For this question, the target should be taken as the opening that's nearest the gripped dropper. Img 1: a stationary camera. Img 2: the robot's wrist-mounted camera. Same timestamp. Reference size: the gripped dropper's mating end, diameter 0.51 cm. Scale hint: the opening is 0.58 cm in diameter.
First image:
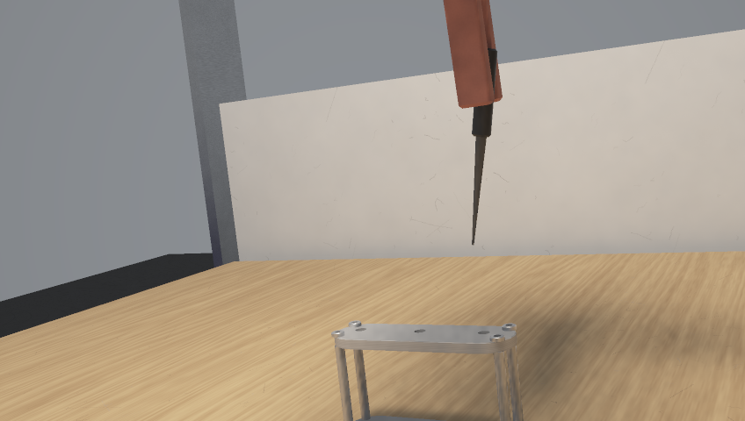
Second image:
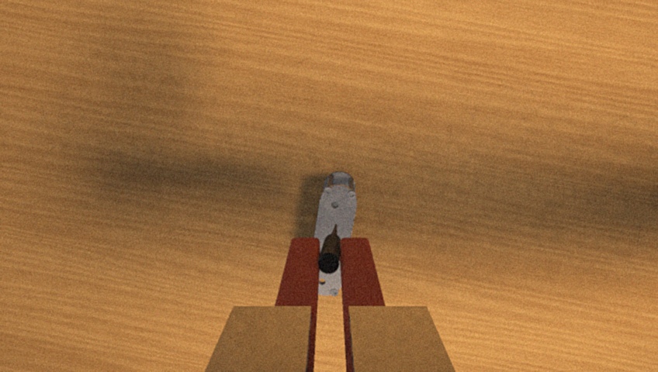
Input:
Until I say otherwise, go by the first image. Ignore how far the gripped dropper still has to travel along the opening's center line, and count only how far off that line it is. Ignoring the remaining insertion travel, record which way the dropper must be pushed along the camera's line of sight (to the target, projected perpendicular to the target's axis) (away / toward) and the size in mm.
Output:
Away, 2 mm
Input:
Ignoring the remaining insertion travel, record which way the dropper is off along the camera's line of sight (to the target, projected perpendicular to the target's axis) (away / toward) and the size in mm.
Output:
Toward, 2 mm
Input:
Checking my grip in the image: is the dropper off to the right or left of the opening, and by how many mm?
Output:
Left, 1 mm
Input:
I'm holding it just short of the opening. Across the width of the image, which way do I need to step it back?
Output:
To the right.
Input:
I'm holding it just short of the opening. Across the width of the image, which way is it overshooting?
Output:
To the left.
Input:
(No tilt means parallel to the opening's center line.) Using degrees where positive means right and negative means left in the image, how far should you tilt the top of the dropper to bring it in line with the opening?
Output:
-10°
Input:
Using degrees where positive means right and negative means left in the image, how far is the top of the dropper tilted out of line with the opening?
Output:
10°
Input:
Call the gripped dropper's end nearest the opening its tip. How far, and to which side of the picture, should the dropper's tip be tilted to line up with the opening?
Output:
10° to the right
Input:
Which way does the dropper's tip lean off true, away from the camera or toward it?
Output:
Away
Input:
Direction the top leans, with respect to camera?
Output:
Toward the camera.
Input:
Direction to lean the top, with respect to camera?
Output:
Away from the camera.
